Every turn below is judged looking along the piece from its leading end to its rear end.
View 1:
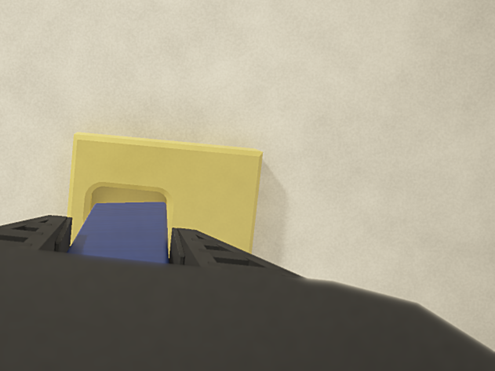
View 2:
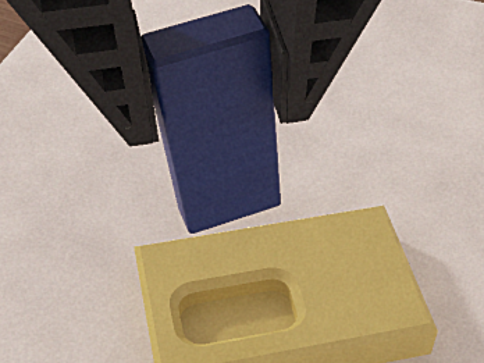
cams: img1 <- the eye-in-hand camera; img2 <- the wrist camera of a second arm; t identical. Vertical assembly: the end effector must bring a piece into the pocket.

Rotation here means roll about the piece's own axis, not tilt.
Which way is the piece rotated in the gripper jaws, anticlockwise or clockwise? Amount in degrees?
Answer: clockwise, 8 degrees
